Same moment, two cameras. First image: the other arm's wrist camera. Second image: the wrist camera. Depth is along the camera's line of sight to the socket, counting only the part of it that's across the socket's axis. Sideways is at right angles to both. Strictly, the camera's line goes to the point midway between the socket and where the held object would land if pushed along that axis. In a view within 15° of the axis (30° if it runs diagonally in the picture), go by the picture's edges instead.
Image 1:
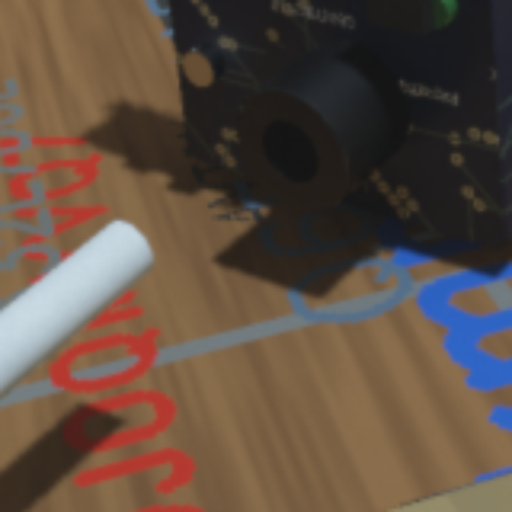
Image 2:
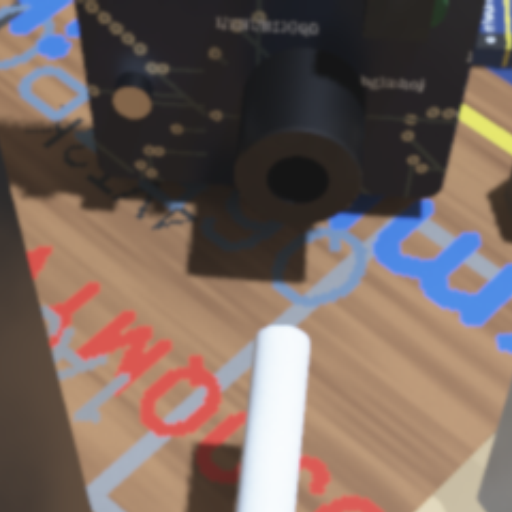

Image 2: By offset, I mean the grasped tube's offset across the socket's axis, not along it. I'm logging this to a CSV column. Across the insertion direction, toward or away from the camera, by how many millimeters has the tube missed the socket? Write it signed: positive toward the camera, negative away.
4.1
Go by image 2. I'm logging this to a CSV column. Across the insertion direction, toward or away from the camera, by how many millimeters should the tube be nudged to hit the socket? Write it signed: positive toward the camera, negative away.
-4.1
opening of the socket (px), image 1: [290, 151]
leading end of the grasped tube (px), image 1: [129, 248]
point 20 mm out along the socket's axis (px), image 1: [202, 222]
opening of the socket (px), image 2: [297, 180]
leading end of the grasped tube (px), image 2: [282, 342]
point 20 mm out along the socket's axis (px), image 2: [289, 284]
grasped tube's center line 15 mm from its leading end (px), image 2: [272, 436]
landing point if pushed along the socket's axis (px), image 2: [297, 160]
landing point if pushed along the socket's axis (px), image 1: [285, 126]
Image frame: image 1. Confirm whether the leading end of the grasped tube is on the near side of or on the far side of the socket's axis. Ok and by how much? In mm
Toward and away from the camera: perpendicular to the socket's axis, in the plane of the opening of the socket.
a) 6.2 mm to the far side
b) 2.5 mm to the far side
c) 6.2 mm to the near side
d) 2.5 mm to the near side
d
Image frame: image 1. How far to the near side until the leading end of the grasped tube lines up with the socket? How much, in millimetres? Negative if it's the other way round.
-2.5
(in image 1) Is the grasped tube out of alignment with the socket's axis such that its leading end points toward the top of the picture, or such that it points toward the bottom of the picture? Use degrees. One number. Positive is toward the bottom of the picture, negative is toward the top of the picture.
-1.3
